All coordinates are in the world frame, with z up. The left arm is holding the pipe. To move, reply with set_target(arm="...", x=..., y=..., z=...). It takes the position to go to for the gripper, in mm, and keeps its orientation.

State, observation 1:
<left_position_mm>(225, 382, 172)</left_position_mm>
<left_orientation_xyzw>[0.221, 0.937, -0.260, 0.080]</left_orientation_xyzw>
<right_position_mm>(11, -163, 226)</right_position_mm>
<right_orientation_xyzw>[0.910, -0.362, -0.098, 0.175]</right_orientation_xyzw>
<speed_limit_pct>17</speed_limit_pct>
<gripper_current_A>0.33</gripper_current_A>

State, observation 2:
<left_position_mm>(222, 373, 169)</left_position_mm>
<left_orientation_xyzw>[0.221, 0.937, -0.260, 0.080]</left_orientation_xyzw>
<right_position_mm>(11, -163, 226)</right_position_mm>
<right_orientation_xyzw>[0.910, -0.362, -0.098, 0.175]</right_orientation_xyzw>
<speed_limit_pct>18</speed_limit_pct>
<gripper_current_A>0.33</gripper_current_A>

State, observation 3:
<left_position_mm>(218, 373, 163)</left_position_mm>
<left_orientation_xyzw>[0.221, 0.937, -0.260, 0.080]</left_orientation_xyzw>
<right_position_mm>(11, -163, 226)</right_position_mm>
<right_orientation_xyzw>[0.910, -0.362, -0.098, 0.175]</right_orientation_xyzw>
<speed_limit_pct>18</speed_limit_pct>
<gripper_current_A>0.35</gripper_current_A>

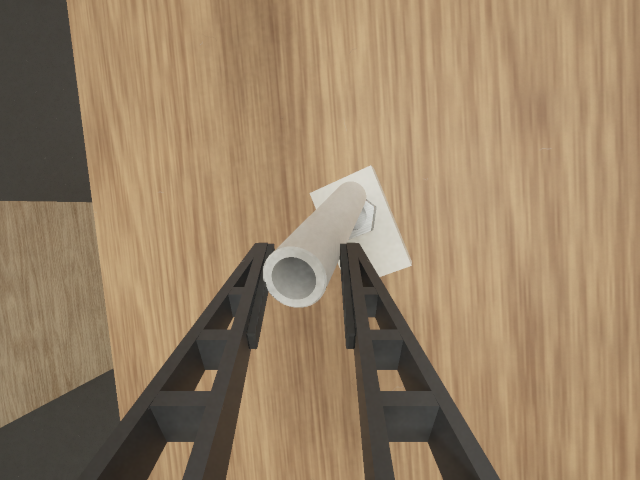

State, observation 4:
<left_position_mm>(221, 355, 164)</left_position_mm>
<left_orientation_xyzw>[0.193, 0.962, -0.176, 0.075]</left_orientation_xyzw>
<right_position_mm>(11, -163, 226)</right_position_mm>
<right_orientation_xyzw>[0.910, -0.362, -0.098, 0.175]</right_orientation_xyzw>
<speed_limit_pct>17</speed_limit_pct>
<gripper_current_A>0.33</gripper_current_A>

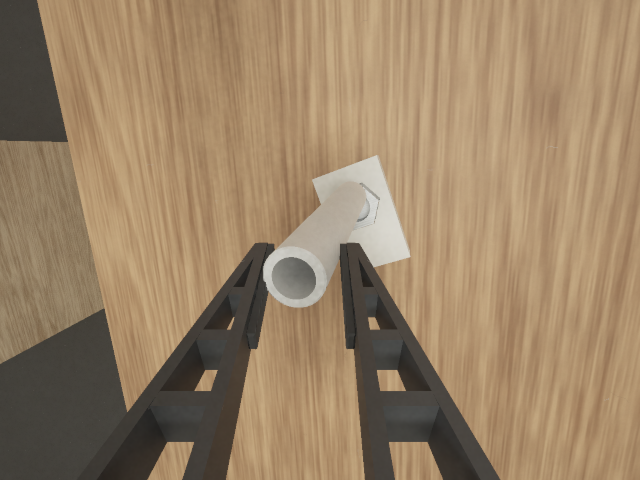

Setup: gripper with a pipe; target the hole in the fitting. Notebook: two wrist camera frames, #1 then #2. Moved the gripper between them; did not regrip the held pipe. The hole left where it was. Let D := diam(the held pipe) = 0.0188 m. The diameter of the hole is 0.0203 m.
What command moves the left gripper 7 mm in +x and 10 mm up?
set_target(arm="left", x=228, y=355, z=174)
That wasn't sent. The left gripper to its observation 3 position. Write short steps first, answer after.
Now at (221, 355, 164)
Move by (-3, 18, -1)
x: 221 - 3 = 218
y: 355 + 18 = 373
z: 164 - 1 = 163
So: set_target(arm="left", x=218, y=373, z=163)
